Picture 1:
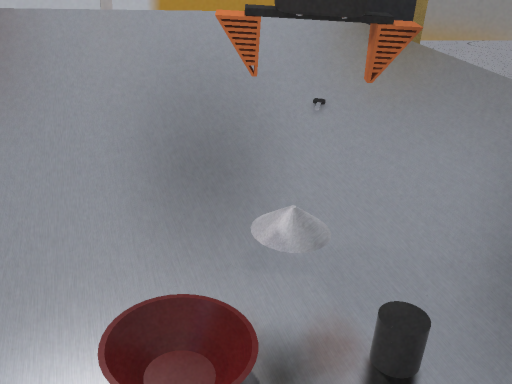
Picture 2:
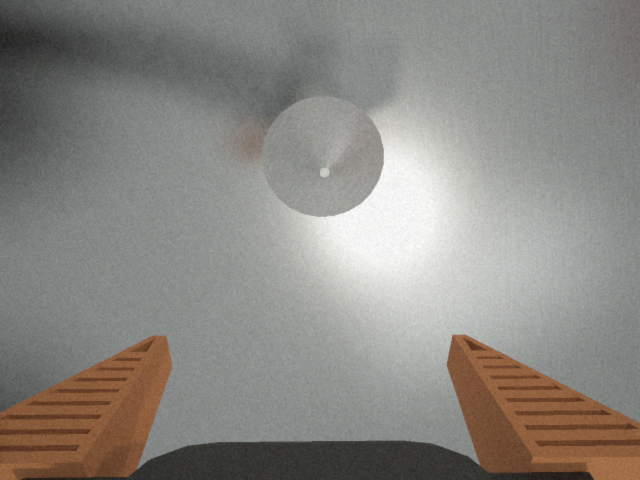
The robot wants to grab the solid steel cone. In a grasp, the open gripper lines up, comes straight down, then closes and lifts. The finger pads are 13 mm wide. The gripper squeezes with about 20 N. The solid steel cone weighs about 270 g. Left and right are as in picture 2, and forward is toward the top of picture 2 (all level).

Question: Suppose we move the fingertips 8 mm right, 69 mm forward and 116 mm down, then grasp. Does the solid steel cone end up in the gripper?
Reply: No

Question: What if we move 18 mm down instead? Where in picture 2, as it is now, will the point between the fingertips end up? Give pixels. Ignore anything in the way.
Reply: (310, 316)

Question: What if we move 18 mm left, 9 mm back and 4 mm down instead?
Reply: (257, 362)

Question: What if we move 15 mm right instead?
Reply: (357, 350)

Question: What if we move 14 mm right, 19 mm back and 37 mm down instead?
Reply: (344, 325)

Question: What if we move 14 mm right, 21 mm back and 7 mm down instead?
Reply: (350, 382)

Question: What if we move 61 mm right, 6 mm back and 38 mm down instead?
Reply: (458, 296)

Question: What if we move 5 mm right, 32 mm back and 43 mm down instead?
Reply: (321, 340)

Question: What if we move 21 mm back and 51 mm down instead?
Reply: (311, 311)
